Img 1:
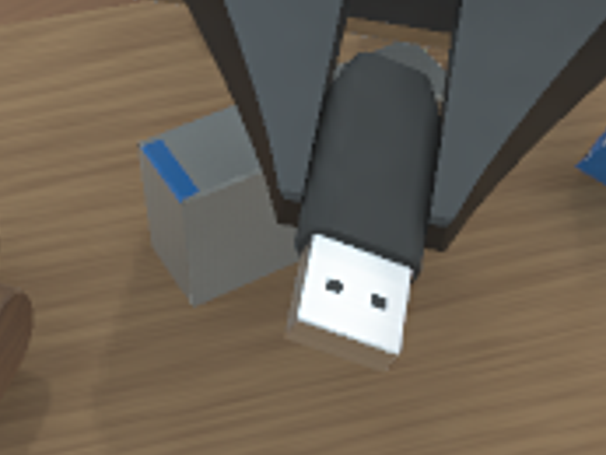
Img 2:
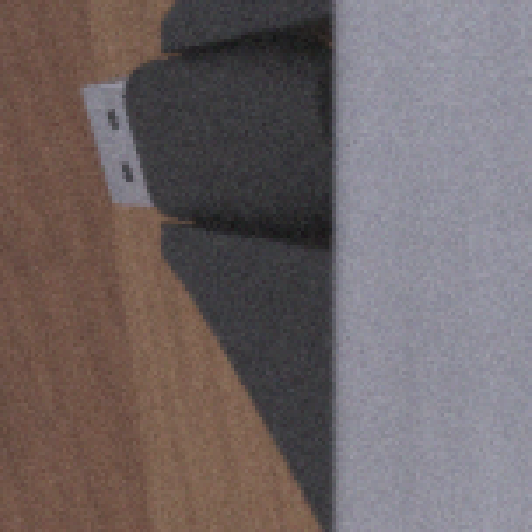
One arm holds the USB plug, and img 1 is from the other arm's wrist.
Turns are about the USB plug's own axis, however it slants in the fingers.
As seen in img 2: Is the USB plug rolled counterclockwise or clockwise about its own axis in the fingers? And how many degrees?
17° counterclockwise
